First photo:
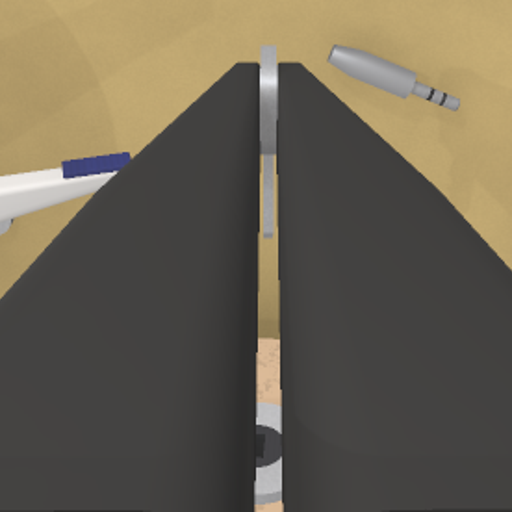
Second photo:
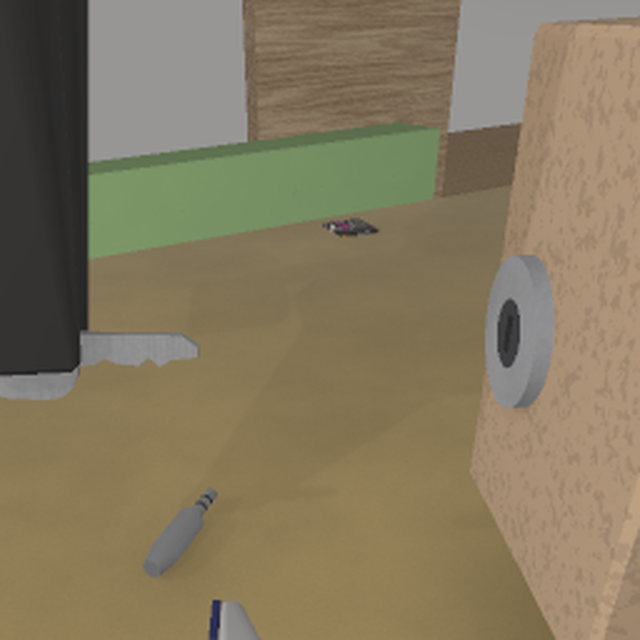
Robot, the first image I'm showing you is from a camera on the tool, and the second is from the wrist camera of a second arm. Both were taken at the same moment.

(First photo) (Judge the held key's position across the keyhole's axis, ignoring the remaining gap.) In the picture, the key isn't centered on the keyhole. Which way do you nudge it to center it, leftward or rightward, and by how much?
Leftward, 2 mm

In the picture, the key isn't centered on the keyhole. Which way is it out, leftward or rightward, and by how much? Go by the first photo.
Rightward, 2 mm

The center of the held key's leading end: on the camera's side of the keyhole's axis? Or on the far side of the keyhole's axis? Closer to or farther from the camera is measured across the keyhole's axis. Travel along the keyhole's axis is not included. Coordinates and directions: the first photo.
Far side

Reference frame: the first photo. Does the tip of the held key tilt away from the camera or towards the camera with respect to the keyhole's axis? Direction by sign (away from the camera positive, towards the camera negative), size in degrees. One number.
3.5
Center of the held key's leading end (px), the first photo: (268, 235)
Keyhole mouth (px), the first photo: (258, 445)
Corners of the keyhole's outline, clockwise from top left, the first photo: (254, 433), (265, 434), (263, 457), (251, 457)
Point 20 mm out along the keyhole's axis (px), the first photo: (258, 376)
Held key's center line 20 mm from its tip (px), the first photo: (268, 151)
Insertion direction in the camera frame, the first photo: [0.00, 0.93, 0.38]
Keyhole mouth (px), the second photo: (508, 333)
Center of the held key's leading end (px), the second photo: (198, 350)
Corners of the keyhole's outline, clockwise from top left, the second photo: (508, 312), (513, 317), (507, 354), (503, 349)
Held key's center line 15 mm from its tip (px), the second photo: (116, 349)
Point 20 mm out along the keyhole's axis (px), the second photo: (395, 339)
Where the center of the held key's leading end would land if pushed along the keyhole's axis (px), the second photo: (503, 335)
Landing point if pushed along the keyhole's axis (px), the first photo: (268, 442)
